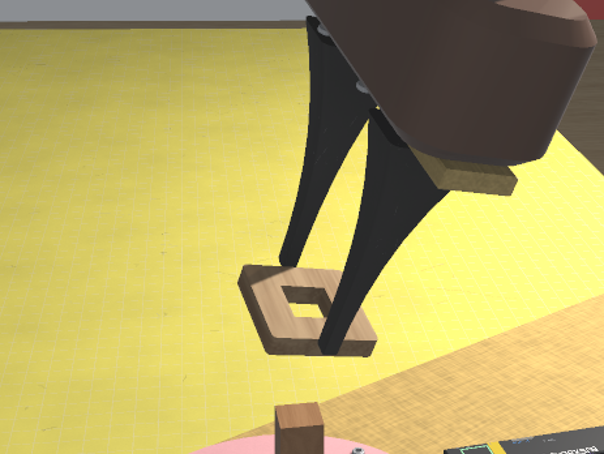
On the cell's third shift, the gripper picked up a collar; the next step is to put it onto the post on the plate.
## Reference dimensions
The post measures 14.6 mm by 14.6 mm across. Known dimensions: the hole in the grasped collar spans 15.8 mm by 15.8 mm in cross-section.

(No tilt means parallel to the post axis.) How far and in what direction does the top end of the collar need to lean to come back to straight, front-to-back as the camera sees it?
9.6° away from the camera
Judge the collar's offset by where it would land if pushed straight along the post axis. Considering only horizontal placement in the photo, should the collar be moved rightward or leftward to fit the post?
It should be moved leftward.
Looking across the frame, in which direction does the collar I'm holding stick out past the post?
To the right.
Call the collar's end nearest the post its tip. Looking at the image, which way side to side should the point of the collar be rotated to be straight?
Right
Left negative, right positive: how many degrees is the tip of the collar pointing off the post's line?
-17.1°
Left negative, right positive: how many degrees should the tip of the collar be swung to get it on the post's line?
17.1°
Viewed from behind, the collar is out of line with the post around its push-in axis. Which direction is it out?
Counterclockwise
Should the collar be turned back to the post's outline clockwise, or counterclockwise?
clockwise
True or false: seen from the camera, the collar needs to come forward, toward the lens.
False
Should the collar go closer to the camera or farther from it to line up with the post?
Farther
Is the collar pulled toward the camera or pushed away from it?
pulled
